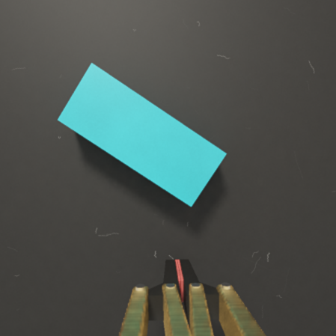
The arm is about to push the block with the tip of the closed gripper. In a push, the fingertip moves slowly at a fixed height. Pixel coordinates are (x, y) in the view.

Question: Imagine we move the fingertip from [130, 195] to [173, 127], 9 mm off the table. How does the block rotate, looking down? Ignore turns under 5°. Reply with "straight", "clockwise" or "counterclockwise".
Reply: counterclockwise
